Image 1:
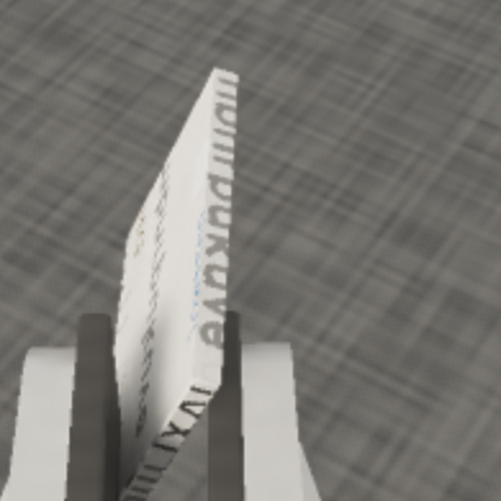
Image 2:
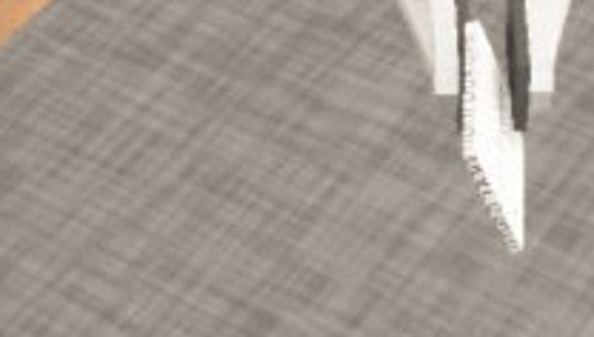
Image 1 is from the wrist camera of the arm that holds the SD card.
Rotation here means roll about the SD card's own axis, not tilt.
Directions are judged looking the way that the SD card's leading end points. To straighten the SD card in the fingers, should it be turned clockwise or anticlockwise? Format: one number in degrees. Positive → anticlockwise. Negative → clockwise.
21
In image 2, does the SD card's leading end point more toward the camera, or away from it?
Toward
